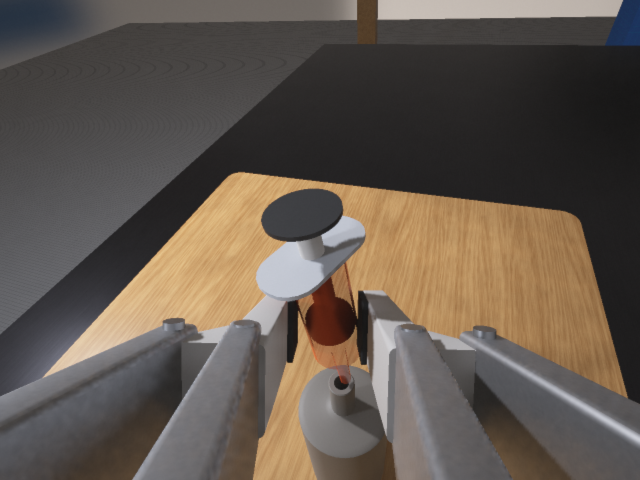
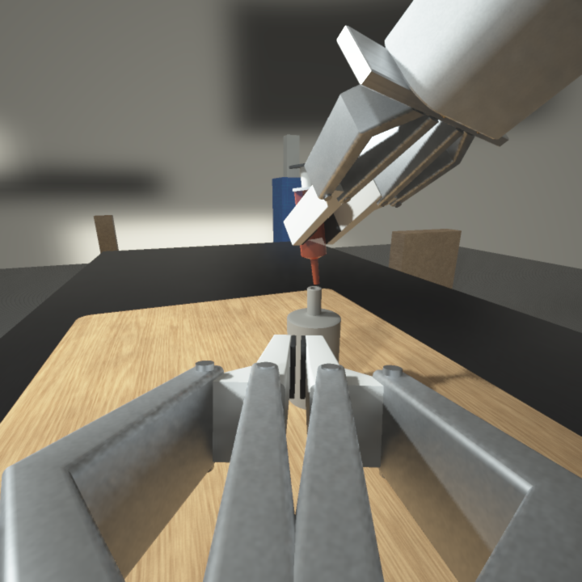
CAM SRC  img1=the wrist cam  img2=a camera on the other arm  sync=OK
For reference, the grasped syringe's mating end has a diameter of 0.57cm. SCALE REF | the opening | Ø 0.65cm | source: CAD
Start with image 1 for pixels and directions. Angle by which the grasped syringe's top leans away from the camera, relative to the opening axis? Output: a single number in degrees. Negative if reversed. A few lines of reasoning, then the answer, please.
If it were straight, the grasped syringe would be seen about 27° from end-on
It's seen about 31° from end-on
Its top leans 31 - 27 = 4° farther from the camera, so its lower end points closer to the camera
Answer: 4
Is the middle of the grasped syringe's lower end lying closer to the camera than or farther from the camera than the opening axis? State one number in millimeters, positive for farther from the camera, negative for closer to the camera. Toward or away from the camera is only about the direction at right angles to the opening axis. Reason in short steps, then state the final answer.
Image 1: lower end at [345, 378], opening at [341, 382]
Image 2: lower end at [316, 283], opening at [314, 288]
Let g be the gap along the axis, d the offset away from image 1's camera, and s the offset to the right in image 1
s ≈ 2.0 mm
In image 1 it looks 1.4 mm out along the axis: 0.44 g + 0.9 d - 0.01 s = 1.4
In image 2 it looks 3.6 mm out along the axis: 0.96 g + 0.2 d + 0.21 s = 3.6
Solving: g = 3.3 mm, d = 0.0 mm
Answer: 0.0
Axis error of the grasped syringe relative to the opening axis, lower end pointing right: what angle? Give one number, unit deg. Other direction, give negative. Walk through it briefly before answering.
Lower end at [345, 378]
50 mm back along its center line: [325, 300]
If it were straight, that would be at [340, 305]
The difference has a component of 15.3 px left
At about 3.0 px/mm, that's 15.3 / 3.0 = 5.1 mm
Its top leans asin(5.1 / 50) = 6° that way, so its lower end points right
Answer: 6
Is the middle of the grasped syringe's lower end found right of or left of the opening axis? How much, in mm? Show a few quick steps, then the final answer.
Lower end at [345, 378], opening at [341, 382]
Gap along the axis ≈ 3.3 mm
Pushed straight in, it lands at [346, 382]
Its miss has a component of 4.7 px right
Scale that way ≈ 2.34 px/mm
Offset = 4.7 / 2.34 = 2.0 mm
Answer: 2.0 mm right
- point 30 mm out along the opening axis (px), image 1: [338, 344]
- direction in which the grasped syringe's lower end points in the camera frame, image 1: [0.18, 0.77, 0.62]
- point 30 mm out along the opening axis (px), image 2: [315, 249]
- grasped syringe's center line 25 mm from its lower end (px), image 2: [313, 252]
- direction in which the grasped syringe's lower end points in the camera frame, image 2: [0.12, 0.94, 0.32]
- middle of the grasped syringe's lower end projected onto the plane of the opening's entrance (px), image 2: [316, 287]
